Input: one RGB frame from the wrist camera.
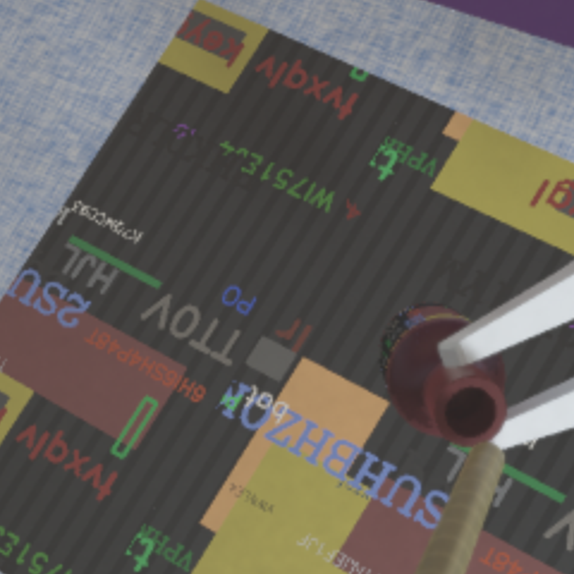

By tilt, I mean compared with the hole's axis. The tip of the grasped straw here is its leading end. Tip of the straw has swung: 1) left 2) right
2
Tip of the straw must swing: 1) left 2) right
1
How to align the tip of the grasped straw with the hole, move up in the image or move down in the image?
up
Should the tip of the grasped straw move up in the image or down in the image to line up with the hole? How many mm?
up, 10.1 mm
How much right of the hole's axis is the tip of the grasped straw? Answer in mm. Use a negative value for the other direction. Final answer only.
2.8
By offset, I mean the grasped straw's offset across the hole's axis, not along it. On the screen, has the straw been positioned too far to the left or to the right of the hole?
It has been positioned too far to the right.
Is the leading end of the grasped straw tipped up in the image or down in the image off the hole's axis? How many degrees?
up, 9 degrees
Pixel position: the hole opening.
(470, 412)
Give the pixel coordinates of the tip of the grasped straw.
(486, 459)
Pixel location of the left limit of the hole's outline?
(445, 412)
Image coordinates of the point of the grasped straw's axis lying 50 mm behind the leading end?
(454, 537)
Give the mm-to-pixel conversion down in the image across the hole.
3.6
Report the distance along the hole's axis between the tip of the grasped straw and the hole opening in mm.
Can't tell exactly when looking along the axis: roughly 0 to 19 mm. A look from the side would settle it.
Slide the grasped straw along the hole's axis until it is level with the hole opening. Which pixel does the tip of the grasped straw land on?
(479, 448)
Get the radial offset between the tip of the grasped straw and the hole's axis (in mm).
10.5 mm
